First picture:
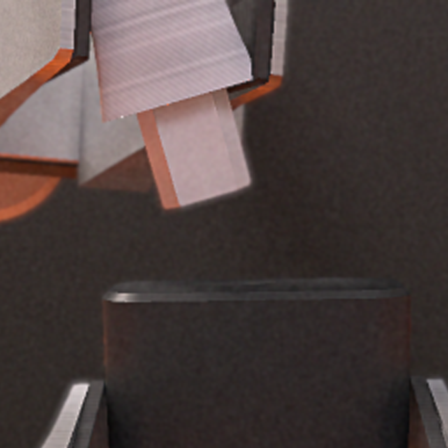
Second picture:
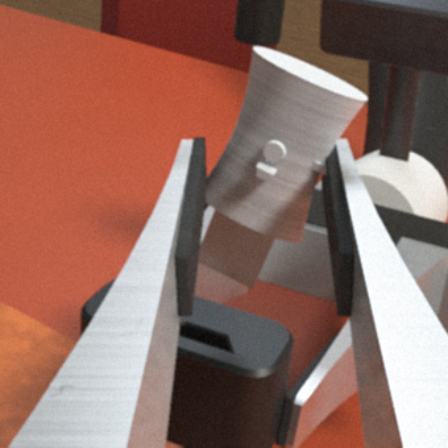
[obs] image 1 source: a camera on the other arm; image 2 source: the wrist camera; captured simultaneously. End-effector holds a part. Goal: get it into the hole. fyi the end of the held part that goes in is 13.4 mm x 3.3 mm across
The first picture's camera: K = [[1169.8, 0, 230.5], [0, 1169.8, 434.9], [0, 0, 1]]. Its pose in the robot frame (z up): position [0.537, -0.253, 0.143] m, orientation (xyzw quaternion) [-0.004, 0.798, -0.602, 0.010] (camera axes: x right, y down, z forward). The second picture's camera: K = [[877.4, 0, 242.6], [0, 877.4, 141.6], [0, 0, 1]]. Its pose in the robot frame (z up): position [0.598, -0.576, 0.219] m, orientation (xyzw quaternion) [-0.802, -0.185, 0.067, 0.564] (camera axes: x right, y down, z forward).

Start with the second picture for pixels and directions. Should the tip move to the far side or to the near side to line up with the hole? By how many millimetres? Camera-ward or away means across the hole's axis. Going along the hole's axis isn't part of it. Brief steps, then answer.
The second picture: tip at (225, 271), hole at (201, 334)
The first picture: tip at (208, 197), hole at (223, 283)
Let g be the gap along the axis, d the offset away from the second picture's camera, and s the offset to the right in the second picture
s ≈ 3.7 mm
In the second picture it looks 13.2 mm out along the axis: 0.81 g + 0.59 d - 0.01 s = 13.2
In the first picture it looks 12.3 mm out along the axis: 0.99 g - 0.1 d - 0.03 s = 12.3
Solving: g = 13.0 mm, d = 4.6 mm
Answer: Near side, 4.6 mm

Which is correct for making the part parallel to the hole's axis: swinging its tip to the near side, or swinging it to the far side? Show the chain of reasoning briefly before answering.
If it were straight, the part would be seen about 58° from end-on
It's seen about 57° from end-on
Its rear end leans 58 - 57 = 1° to the near side, so its tip points to the far side
Answer: Near side

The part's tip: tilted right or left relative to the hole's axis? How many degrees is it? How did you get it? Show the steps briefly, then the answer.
Tip at (225, 271)
30 mm back along its center line: (277, 149)
If it were straight, that would be at (238, 138)
The difference has a component of 39.6 px right
At about 5.18 px/mm, that's 39.6 / 5.18 = 7.6 mm
Its rear end leans asin(7.6 / 30) = 15° that way, so its tip points left
Answer: Left, 15 degrees
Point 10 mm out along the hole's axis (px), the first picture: (222, 216)
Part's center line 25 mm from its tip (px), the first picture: (159, 21)
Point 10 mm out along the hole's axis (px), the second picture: (205, 294)
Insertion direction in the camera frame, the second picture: [-0.09, 0.91, 0.40]
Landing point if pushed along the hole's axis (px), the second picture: (220, 323)
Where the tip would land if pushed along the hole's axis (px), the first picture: (210, 287)
